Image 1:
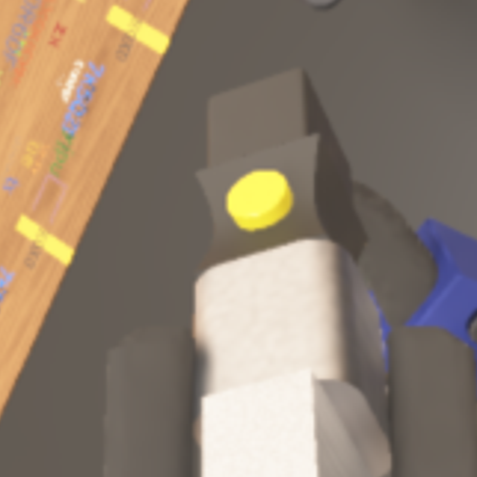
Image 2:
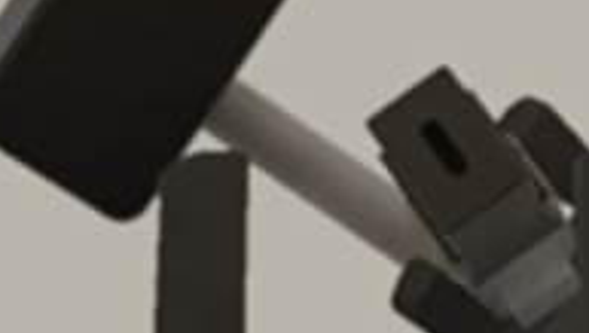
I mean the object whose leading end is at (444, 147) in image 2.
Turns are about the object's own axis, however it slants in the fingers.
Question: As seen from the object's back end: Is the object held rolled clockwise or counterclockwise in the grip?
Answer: Counterclockwise
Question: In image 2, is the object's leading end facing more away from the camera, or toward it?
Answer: Toward
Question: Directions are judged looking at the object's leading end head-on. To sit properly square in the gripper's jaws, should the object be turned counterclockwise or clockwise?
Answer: Counterclockwise
